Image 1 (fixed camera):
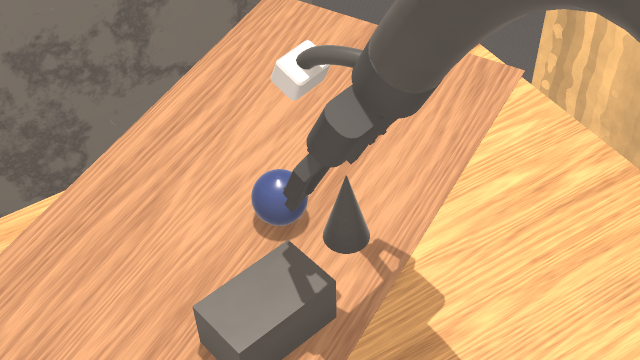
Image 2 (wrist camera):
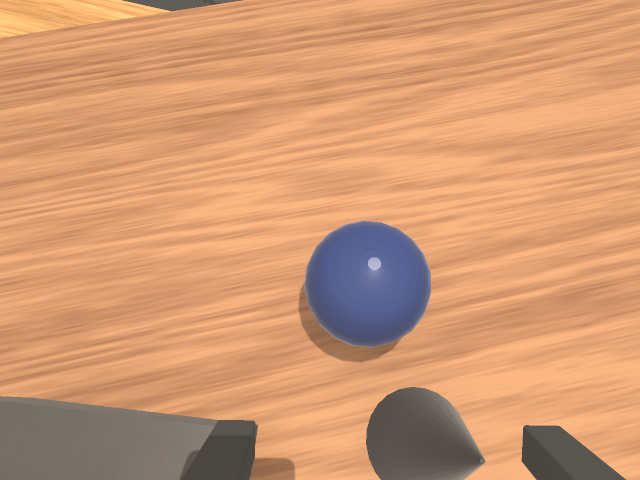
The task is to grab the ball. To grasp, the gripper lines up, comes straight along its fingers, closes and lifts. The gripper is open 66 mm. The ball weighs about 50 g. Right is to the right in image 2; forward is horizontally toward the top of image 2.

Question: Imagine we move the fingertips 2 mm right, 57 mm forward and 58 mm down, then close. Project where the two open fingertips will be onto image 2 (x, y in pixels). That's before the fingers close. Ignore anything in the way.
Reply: (286, 280) and (445, 283)

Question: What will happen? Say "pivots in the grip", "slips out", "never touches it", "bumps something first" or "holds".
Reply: holds

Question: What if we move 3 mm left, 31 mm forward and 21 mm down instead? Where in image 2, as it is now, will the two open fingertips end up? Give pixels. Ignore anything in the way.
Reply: (259, 328) and (466, 332)

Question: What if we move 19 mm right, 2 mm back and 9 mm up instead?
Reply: (332, 451) and (624, 456)

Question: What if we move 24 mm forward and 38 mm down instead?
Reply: (273, 358) and (463, 361)

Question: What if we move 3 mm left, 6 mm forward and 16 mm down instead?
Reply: (253, 412) and (483, 416)
